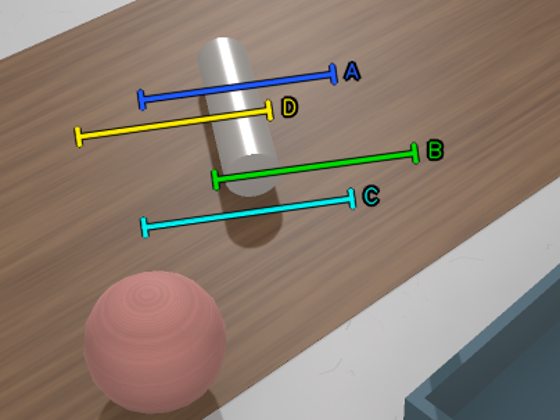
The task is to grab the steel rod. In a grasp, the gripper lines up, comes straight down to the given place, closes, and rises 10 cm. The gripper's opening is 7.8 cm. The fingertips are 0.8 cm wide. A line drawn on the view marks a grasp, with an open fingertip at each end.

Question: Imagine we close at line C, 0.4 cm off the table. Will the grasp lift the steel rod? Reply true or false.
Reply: false
